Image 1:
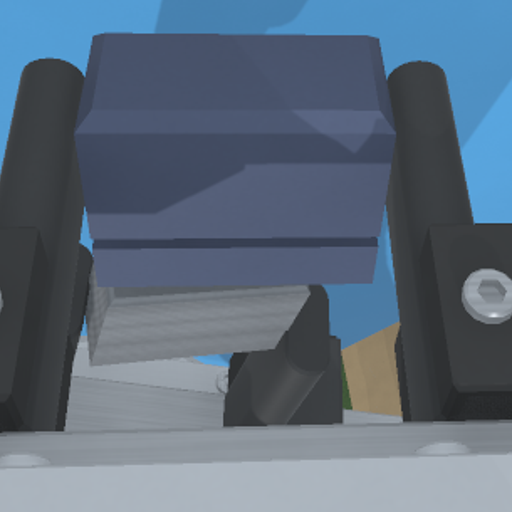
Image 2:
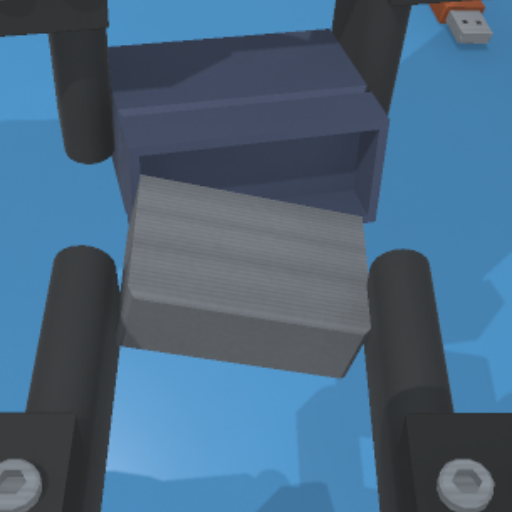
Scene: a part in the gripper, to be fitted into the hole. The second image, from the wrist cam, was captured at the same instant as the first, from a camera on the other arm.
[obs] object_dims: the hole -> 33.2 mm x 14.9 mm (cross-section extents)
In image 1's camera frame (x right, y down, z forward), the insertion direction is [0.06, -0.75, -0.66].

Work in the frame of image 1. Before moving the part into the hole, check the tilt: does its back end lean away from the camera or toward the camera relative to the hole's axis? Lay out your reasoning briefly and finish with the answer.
Leading end at (208, 262)
20 mm back along its center line: (180, 326)
If it were straight, that would be at (210, 343)
The difference has a component of 14.8 px away from the camera
At about 5.4 px/mm, that's 14.8 / 5.4 = 2.7 mm
Its back end leans asin(2.7 / 20) = 8° that way, so its leading end points toward the camera
So: Away
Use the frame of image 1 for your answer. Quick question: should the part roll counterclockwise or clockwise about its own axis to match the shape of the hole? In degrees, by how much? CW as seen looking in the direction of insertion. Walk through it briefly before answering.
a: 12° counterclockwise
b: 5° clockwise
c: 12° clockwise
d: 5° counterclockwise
Across its leading end, its midline runs from (111, 267) to (298, 257)
Matched to the hole, that would run from (111, 249) to (300, 274)
So it's rolled about 12° clockwise
So: a
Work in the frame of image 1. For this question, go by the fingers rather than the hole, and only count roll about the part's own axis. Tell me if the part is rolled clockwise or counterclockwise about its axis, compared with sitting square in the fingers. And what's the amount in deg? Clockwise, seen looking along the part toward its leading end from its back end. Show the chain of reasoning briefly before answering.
Across its leading end, its midline runs from (111, 267) to (298, 257)
Square in the fingers, that would run from (111, 247) to (300, 276)
So it's rolled about 14° clockwise
So: Clockwise, 14°
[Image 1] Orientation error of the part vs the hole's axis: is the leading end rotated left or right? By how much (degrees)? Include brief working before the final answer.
Leading end at (208, 262)
20 mm back along its center line: (180, 326)
If it were straight, that would be at (210, 343)
The difference has a component of 30.2 px left
At about 6.4 px/mm, that's 30.2 / 6.4 = 4.7 mm
Its back end leans asin(4.7 / 20) = 14° that way, so its leading end points right
So: Right, 14°
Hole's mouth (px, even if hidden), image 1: (237, 233)
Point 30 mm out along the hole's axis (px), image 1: (236, 356)
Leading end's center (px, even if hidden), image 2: (244, 220)
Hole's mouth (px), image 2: (261, 187)
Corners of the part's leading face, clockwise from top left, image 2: (147, 176), (352, 215), (331, 260), (135, 225)
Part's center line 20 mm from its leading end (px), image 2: (243, 340)
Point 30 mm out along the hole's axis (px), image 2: (326, 336)
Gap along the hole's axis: 6.5 mm
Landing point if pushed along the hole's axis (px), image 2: (233, 192)
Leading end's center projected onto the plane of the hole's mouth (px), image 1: (207, 232)
